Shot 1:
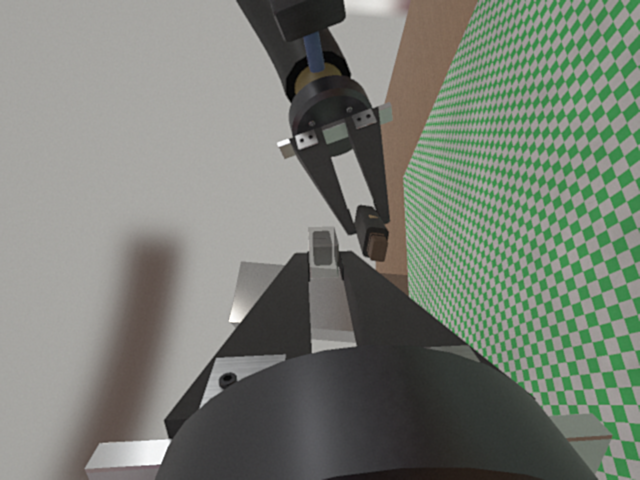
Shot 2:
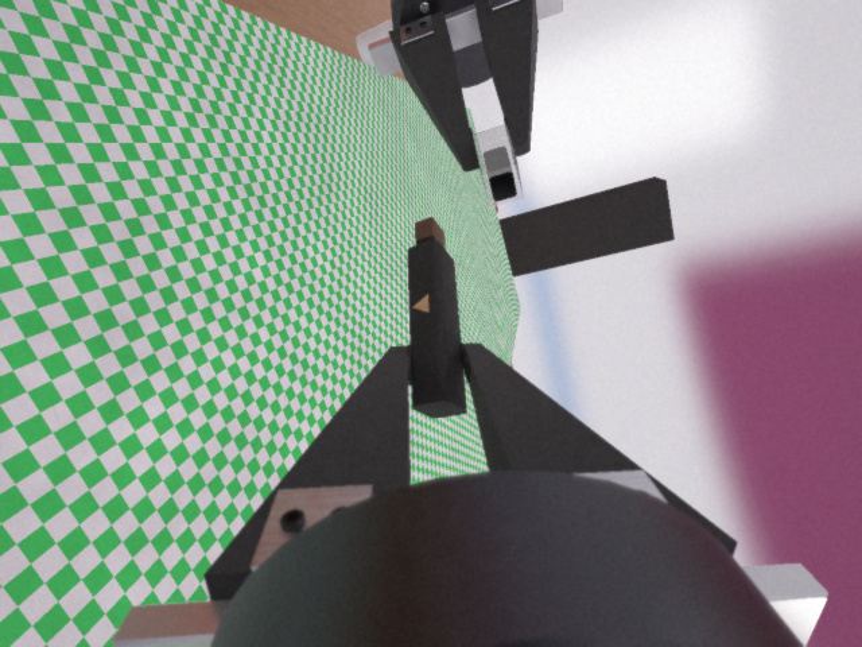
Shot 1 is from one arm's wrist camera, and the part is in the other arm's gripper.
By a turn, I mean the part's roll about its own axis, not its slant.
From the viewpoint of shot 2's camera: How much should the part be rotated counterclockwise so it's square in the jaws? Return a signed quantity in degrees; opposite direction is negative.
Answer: -27

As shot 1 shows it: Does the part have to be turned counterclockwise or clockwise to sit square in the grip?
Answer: Counterclockwise
